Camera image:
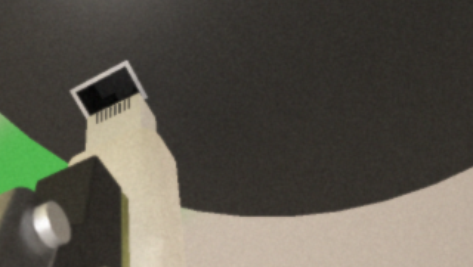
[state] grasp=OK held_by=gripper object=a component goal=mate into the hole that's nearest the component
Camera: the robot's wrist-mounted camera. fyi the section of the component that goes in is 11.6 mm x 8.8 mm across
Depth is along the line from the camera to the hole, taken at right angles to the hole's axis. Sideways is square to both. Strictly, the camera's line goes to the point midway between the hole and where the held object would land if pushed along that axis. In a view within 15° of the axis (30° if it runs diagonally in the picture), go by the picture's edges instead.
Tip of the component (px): (121, 117)
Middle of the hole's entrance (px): (108, 94)
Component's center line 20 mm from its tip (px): (122, 183)
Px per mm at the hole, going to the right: 4.8
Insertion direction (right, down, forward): [0.10, -0.49, 0.87]
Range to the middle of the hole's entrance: 14.0 cm
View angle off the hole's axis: 19 degrees
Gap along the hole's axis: 8.7 mm
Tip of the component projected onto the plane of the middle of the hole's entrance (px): (126, 102)
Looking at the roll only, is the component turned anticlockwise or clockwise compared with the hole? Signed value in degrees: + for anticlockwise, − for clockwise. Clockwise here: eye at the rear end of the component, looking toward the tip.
-1
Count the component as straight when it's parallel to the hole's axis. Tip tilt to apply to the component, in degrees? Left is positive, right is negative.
-12°
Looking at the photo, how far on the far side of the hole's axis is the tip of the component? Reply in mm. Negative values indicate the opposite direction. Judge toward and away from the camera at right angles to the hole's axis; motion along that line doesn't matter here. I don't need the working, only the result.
+0.4
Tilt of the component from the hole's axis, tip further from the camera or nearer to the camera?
Nearer
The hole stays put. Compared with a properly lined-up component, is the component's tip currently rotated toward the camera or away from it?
The tip is rotated 12° toward the camera.
